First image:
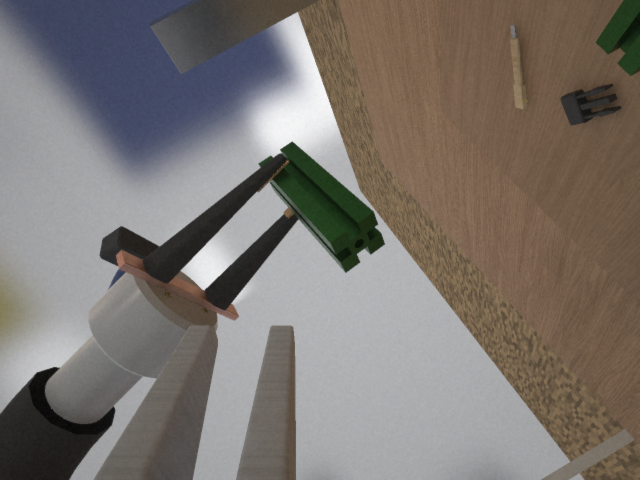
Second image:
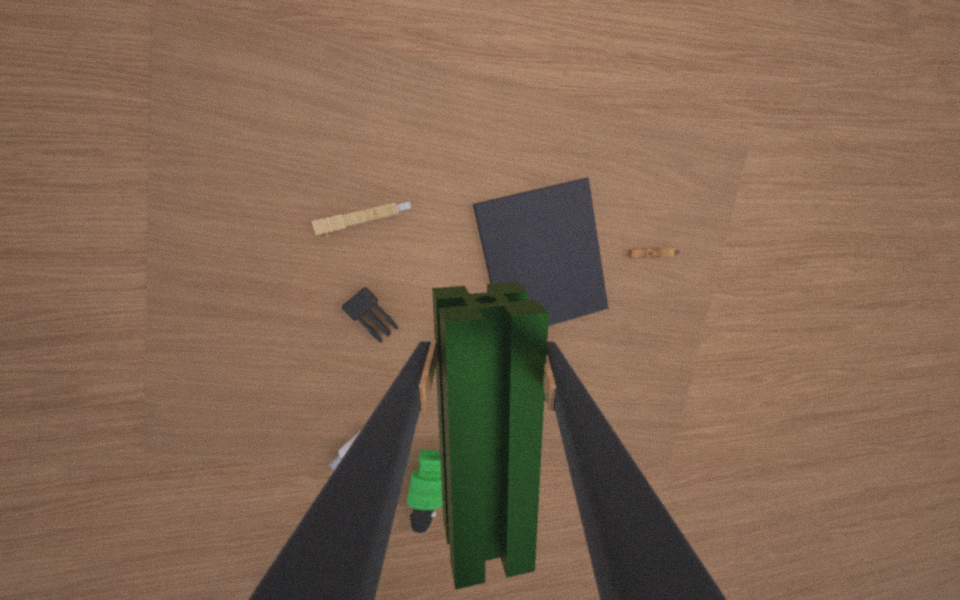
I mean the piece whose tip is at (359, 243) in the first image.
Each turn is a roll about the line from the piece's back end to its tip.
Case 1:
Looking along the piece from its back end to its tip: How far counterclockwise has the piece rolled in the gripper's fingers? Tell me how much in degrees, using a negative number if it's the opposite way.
13
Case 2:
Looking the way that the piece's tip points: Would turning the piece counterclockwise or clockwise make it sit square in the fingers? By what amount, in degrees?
Clockwise, 13 degrees
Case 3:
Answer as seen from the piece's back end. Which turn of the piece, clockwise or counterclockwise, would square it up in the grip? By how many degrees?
Clockwise, 13 degrees
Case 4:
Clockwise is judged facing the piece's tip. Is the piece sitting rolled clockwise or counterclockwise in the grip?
Clockwise
